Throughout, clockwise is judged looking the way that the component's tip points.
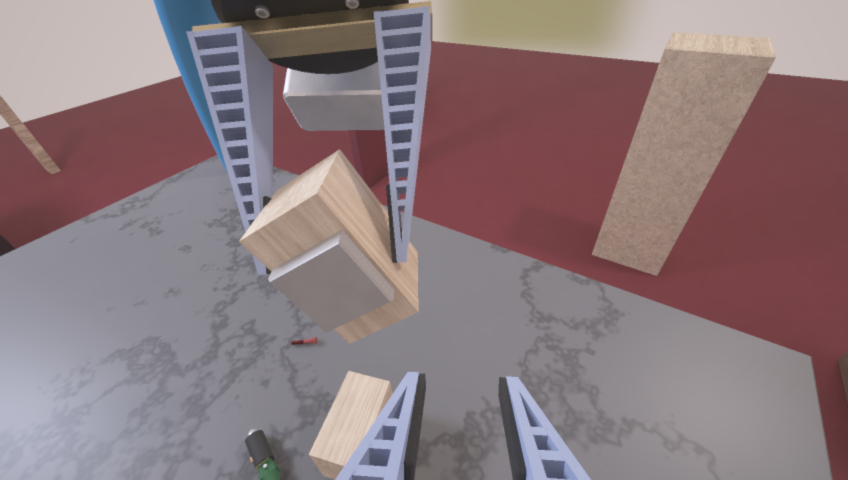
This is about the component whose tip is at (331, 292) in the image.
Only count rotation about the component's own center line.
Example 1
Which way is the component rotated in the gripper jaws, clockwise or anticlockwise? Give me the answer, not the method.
clockwise
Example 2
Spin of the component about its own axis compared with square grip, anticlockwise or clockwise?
clockwise
